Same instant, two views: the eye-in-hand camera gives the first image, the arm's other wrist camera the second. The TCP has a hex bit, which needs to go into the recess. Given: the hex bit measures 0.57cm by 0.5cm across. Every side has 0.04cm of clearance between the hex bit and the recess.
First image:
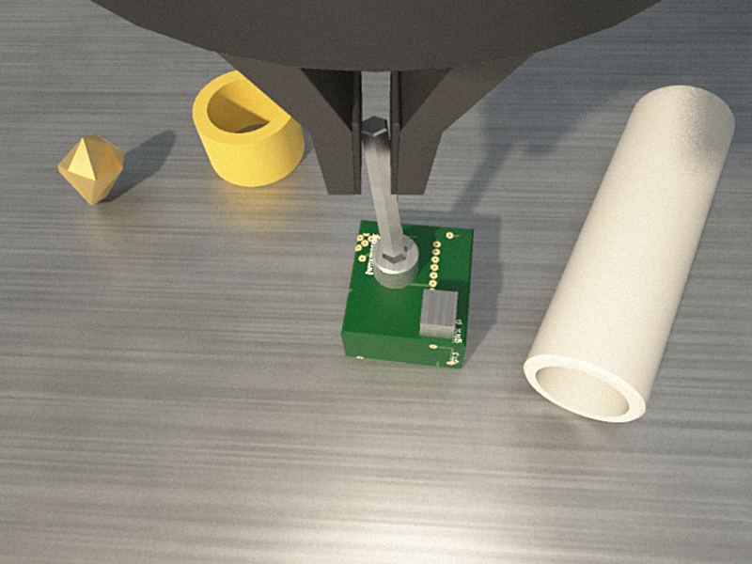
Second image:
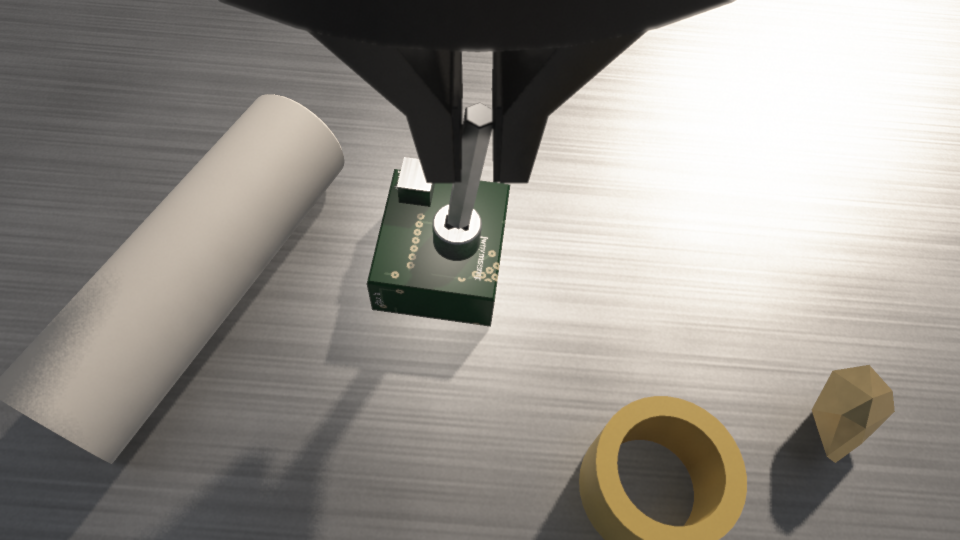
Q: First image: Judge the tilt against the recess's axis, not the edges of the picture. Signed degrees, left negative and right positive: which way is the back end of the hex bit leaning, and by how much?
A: -4°

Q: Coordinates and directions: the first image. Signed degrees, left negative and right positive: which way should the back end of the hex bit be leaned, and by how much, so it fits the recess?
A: +4°

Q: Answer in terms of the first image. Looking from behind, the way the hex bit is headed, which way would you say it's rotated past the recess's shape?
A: Counterclockwise.

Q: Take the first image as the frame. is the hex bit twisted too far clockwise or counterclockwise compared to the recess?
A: counterclockwise

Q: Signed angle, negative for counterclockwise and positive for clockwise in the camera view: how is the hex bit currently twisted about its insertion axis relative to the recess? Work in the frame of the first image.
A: -8°

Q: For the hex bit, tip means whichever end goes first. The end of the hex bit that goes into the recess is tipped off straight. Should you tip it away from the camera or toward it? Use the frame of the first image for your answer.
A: away
